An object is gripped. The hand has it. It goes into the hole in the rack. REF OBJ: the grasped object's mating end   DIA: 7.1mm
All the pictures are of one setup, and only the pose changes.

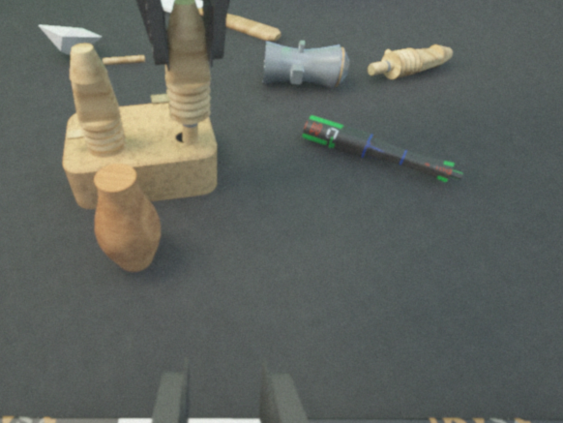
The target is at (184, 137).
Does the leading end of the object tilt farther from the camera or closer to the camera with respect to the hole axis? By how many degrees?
0 degrees
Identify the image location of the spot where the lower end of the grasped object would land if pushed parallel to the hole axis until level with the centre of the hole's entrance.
(190, 140)
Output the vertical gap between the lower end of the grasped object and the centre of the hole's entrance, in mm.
0.2 mm

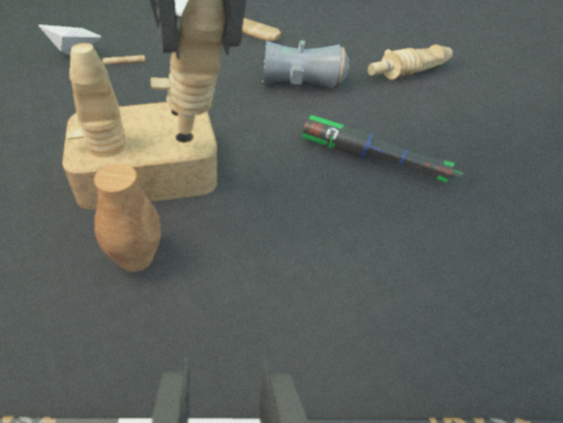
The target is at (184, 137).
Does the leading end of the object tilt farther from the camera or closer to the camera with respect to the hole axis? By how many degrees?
farther, 9 degrees
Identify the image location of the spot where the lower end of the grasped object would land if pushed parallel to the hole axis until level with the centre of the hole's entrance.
(186, 148)
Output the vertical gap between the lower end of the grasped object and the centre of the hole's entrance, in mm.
10.9 mm

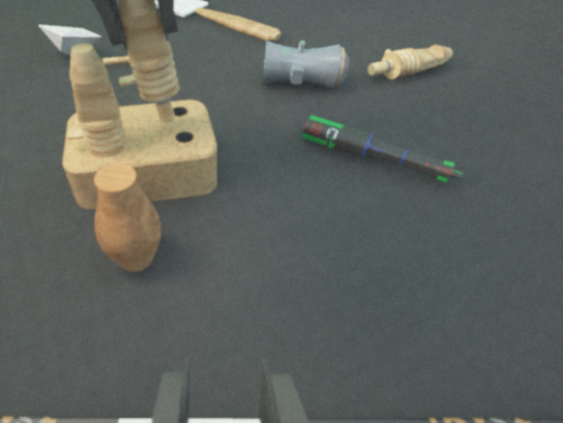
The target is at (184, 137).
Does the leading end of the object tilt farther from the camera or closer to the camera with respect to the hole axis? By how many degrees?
0 degrees
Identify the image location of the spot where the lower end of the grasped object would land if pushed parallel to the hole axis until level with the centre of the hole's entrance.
(168, 126)
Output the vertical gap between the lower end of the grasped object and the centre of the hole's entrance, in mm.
4.8 mm
